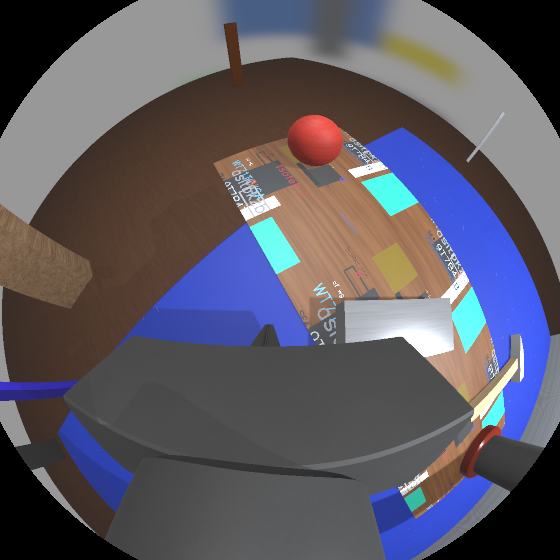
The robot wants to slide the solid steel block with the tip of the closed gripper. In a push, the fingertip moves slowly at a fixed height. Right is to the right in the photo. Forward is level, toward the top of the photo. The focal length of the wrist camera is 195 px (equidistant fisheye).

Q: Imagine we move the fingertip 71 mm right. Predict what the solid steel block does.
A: It slides along with almost no turn.

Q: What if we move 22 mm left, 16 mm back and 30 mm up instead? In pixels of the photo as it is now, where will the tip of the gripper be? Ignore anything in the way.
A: (232, 349)
